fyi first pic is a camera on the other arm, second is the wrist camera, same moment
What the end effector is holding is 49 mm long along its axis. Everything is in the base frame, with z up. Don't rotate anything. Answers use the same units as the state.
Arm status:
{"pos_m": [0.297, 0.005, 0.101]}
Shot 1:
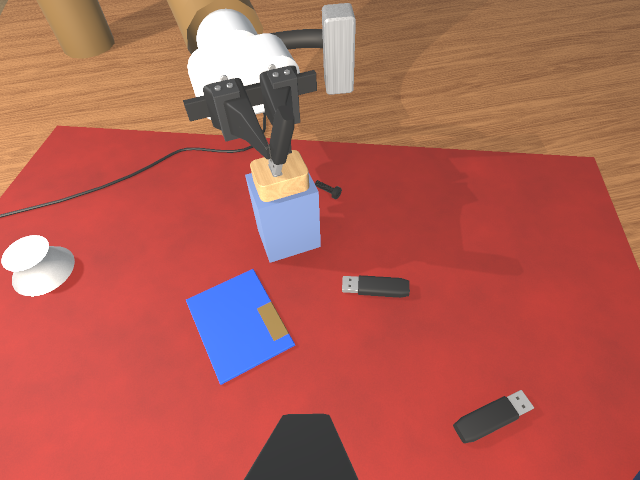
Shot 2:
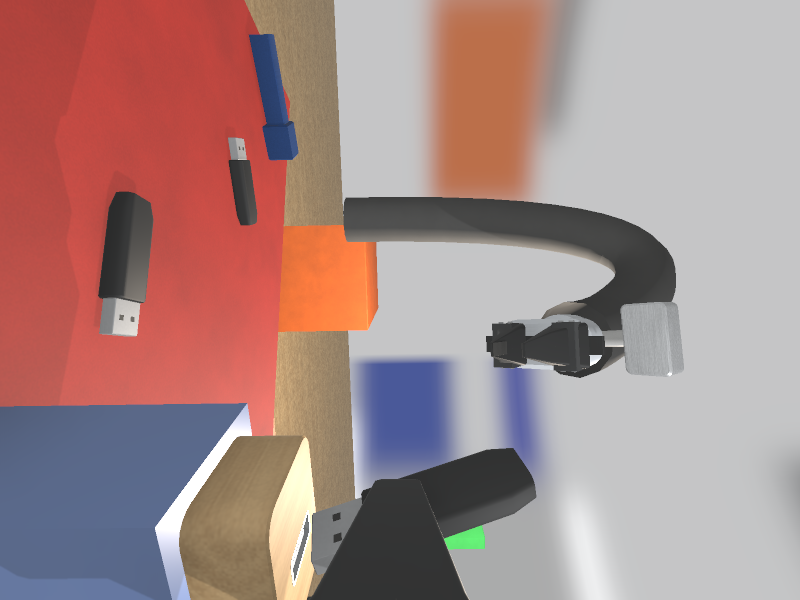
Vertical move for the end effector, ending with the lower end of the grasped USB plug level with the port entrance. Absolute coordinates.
[0.297, 0.005, 0.099]
